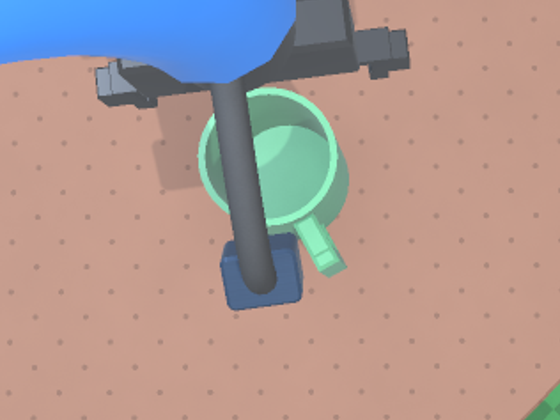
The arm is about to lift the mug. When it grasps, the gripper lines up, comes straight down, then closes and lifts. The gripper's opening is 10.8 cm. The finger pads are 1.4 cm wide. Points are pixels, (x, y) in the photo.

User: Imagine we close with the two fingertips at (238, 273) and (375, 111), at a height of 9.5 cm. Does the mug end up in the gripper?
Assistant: No
